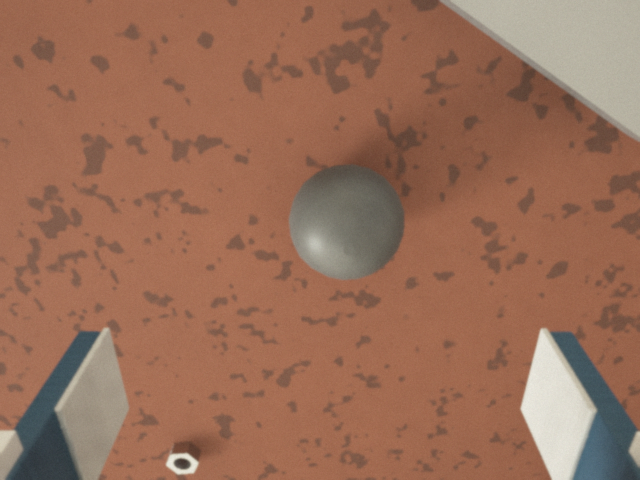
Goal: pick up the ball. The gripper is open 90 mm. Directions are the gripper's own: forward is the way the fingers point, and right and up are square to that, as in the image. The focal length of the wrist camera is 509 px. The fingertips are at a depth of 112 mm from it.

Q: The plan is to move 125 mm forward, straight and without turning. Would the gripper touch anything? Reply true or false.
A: true

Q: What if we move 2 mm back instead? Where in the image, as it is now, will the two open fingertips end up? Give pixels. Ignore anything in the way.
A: (117, 374) and (532, 375)

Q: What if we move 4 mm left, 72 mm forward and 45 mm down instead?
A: (197, 328) and (430, 328)
